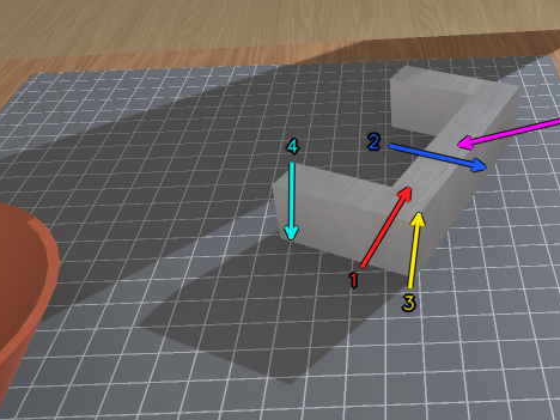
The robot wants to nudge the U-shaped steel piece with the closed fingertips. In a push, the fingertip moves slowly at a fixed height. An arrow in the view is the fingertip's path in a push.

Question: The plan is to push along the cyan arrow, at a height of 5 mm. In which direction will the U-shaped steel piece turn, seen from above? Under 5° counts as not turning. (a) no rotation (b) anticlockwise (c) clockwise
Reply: b
